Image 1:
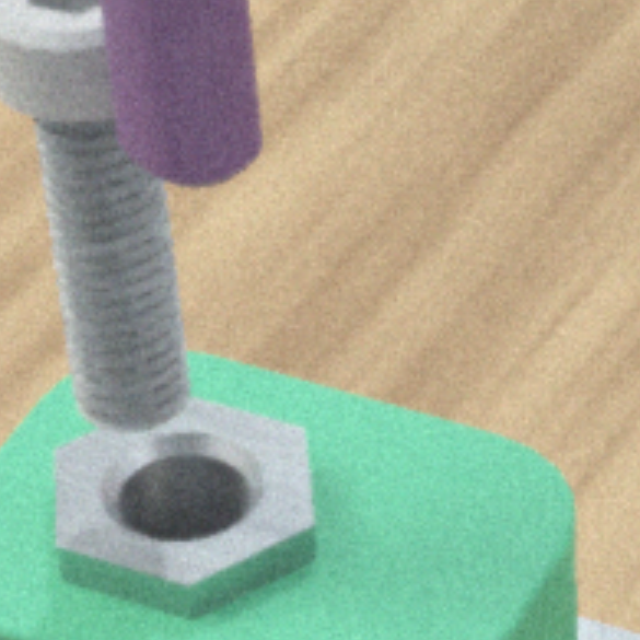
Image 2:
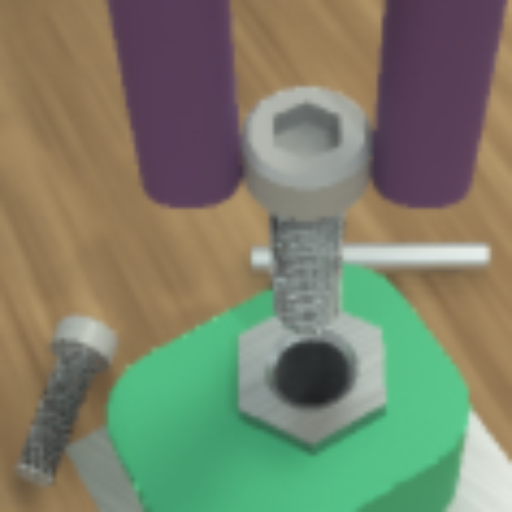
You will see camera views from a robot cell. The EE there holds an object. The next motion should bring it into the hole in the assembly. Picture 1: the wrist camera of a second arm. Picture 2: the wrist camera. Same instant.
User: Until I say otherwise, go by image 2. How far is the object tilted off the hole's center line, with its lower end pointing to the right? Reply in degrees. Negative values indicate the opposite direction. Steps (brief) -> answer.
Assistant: Lower end at (306, 306)
30 mm back along its center line: (306, 181)
If it were straight, that would be at (293, 180)
The difference has a component of 12.8 px to the right
At about 8.16 px/mm, that's 12.8 / 8.16 = 1.6 mm
Its top leans asin(1.6 / 30) = 3° that way, so its lower end points to the left
So: -3
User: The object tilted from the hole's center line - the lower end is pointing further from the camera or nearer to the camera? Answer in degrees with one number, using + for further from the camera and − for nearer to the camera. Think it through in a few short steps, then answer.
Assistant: Lower end at (306, 306)
30 mm back along its center line: (306, 181)
If it were straight, that would be at (293, 180)
The difference has a component of 2.1 px nearer to the camera
At about 6.4 px/mm, that's 2.1 / 6.4 = 0.3 mm
Its top leans asin(0.3 / 30) = 1° that way, so its lower end points further from the camera
So: 1
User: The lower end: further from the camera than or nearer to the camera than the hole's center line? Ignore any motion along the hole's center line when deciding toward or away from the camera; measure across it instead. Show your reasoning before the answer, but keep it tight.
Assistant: Image 2: lower end at (306, 306), hole at (311, 368)
Image 1: lower end at (133, 399), hole at (182, 486)
Let g be the gap along the axis, d the offset away from image 2's camera, and s the offset to the right in image 2
s ≈ 0.3 mm
In image 2 it looks 8.9 mm out along the axis: 0.48 g + 0.88 d = 8.9
In image 1 it looks 7.6 mm out along the axis: 0.75 g - 0.35 d + 0.55 s = 7.6
Solving: g = 11.7 mm, d = 3.8 mm
So: Further
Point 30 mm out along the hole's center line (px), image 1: (153, 207)
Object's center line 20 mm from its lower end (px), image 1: (106, 200)
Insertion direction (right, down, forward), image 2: [0.04, 0.38, 0.92]
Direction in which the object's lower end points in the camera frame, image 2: [-0.02, 0.38, 0.93]
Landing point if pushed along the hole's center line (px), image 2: (310, 346)
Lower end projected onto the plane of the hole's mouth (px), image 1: (145, 503)
